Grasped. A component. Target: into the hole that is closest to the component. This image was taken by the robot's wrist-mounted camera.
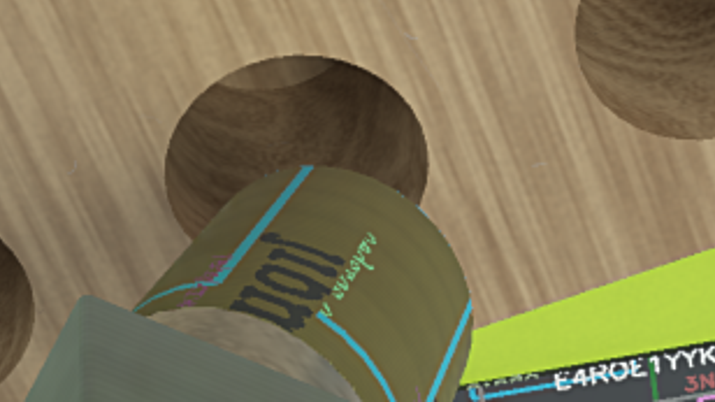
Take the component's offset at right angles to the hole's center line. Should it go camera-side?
Yes.
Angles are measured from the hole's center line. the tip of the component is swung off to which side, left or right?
right
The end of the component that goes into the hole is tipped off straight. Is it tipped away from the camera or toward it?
away
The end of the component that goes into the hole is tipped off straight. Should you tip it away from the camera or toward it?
toward
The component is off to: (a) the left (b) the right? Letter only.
b
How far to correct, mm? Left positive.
0.7 mm
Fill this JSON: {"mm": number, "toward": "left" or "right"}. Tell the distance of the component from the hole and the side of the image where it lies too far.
{"mm": 0.7, "toward": "right"}
